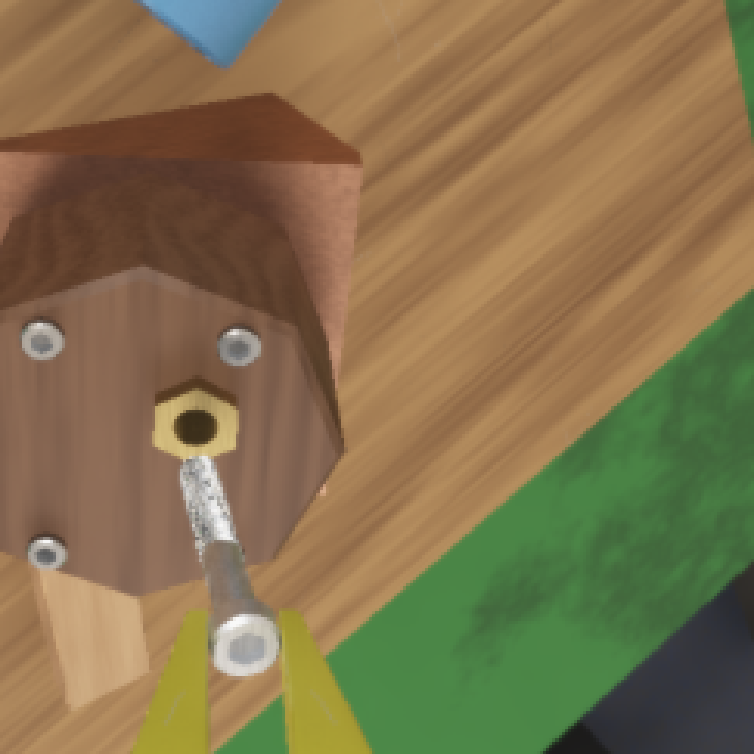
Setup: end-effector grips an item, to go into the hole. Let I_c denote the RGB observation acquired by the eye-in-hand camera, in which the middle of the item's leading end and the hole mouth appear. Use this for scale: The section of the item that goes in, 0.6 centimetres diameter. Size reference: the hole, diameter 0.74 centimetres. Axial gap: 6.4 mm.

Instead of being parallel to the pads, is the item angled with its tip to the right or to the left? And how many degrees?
left, 9°
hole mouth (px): [195, 427]
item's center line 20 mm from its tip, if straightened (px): [197, 562]
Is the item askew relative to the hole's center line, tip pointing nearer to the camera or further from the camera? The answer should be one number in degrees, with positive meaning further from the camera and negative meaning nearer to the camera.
8
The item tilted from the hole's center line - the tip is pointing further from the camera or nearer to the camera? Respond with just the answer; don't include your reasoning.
further
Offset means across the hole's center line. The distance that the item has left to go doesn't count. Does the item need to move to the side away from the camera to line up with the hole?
No
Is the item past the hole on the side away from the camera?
Yes
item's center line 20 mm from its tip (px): [218, 546]
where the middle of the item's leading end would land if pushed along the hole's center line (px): [197, 445]
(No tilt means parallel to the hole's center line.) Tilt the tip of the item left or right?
Right
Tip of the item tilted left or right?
Left
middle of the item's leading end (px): [197, 470]
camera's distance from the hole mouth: 20.2 cm
